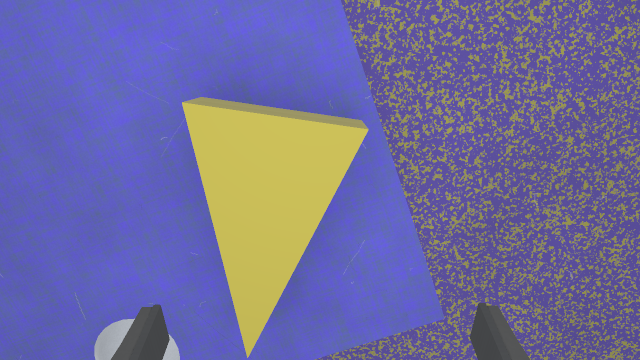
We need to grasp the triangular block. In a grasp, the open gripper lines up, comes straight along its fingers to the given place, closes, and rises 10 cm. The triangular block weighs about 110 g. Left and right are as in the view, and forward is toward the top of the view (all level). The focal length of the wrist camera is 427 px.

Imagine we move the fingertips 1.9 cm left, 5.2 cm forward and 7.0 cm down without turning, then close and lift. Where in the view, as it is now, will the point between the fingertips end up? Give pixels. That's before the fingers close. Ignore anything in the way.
[273, 111]

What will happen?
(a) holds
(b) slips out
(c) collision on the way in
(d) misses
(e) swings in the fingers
a
